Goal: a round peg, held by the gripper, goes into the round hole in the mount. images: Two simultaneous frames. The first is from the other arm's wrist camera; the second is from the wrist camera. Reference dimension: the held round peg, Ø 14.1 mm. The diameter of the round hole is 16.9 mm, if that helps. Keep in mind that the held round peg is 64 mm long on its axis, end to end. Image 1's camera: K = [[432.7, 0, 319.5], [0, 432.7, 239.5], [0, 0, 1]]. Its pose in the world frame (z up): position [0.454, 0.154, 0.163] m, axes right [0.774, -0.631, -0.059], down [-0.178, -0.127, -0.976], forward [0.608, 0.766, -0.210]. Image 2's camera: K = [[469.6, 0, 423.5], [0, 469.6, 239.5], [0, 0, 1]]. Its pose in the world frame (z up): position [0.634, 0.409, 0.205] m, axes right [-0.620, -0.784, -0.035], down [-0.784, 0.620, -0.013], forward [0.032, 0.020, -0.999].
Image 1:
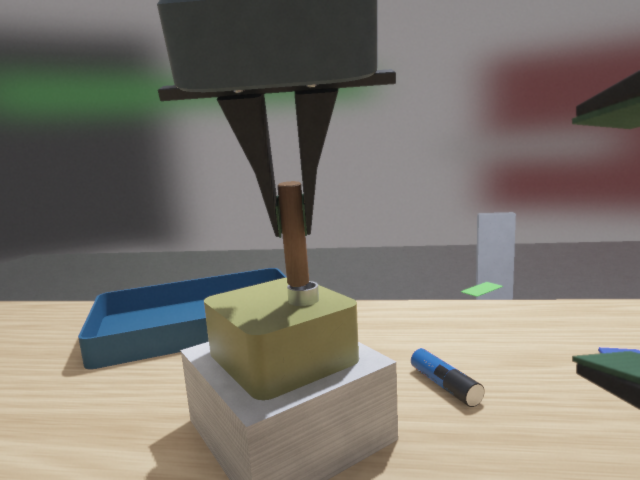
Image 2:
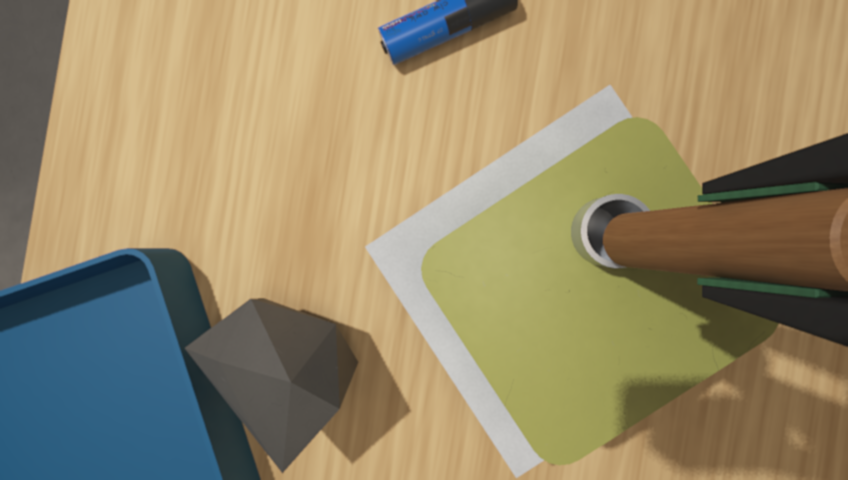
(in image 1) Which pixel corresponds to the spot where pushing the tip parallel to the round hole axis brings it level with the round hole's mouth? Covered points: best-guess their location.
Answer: [298, 286]
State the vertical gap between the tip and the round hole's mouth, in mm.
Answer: 3 mm
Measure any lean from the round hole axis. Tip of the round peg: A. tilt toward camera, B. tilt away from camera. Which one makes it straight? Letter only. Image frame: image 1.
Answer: A
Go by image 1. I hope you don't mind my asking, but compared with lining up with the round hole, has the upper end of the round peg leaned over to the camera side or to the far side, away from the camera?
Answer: Camera side
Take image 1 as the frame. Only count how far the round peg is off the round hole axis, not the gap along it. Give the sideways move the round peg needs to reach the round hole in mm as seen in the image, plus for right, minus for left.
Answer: +3 mm
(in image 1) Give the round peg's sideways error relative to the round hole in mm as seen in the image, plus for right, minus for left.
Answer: -3 mm
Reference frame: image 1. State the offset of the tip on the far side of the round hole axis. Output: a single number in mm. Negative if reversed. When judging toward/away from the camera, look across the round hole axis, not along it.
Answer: -1
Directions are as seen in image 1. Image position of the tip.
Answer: [298, 282]
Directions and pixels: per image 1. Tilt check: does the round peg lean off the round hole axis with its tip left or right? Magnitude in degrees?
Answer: right, 1.0°
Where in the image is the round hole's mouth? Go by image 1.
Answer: [302, 285]
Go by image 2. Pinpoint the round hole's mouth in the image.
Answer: [618, 230]
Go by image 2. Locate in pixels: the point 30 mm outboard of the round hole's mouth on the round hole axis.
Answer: [674, 226]
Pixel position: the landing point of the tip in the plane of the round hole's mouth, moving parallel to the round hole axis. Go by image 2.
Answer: [623, 240]
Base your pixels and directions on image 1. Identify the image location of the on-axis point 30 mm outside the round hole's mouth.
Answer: [299, 239]
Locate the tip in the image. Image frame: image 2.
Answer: [627, 240]
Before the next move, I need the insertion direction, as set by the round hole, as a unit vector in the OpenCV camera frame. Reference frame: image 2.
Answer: [0.04, 0.01, 1.00]
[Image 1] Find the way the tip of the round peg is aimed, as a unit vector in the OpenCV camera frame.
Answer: [0.07, 0.94, 0.32]
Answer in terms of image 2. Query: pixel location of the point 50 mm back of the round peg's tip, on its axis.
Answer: [792, 239]
